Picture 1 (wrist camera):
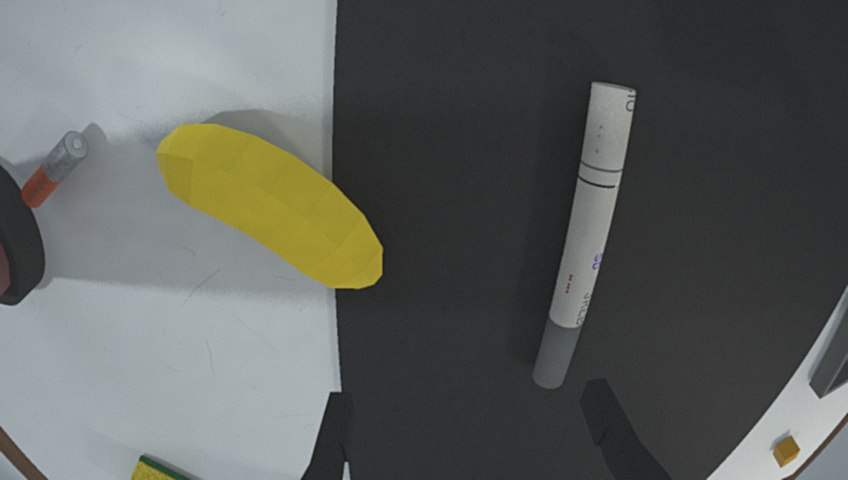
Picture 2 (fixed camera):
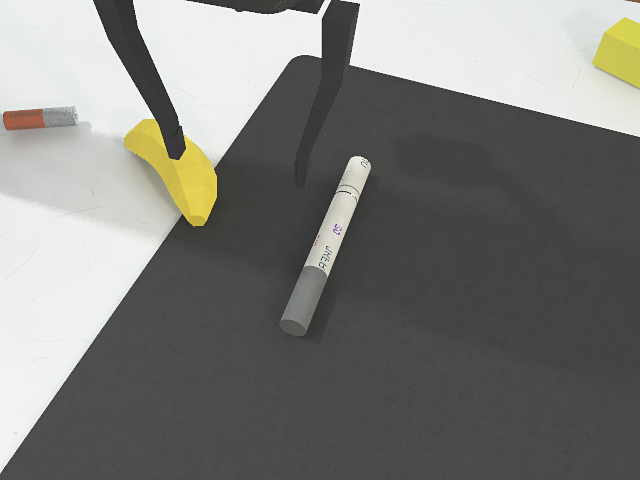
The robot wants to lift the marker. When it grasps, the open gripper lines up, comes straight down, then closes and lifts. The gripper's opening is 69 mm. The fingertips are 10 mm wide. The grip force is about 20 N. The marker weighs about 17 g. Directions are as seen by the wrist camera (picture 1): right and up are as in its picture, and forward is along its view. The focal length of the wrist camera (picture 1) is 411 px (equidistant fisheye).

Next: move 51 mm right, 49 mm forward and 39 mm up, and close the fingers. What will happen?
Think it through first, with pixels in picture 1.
Open fingertips: [499, 262] and [648, 257]
Their height above the table: 6 mm
Way in: clear.
The fingers overlap it by 10 mm from their tips.
Width at the pads: 15 mm
Once gripped, the pads press on it head-on.
Weight: about 17 g
Center of mass: [581, 259], 1 mm horizontally from the middle of where it's gripped
The pads can hold that.
Answer: It's held firmly, and lifts cleanly.

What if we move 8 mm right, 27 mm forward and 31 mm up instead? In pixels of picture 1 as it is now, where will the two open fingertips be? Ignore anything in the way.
[388, 287] and [581, 281]

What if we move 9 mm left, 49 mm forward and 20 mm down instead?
[354, 400] and [518, 395]
